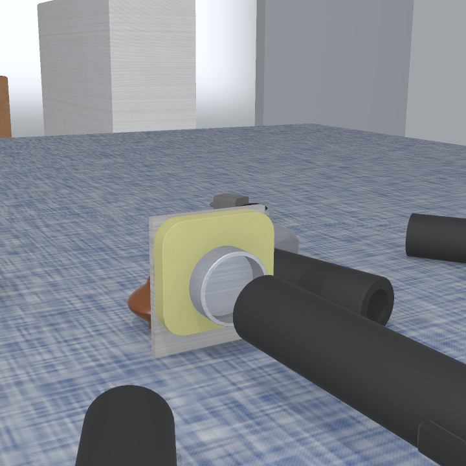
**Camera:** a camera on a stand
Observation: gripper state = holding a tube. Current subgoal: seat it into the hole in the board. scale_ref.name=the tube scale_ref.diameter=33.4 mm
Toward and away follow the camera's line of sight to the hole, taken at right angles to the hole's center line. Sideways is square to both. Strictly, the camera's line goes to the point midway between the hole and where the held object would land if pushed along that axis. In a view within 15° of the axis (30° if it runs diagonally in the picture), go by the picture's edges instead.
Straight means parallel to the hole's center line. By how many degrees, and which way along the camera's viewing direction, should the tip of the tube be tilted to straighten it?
3° away from the camera
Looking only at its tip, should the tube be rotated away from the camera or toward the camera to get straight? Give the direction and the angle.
Away from the camera, 3°
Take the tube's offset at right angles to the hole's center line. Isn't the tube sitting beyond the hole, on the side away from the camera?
Yes
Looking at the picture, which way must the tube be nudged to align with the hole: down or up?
Up
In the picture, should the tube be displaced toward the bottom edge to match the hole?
No
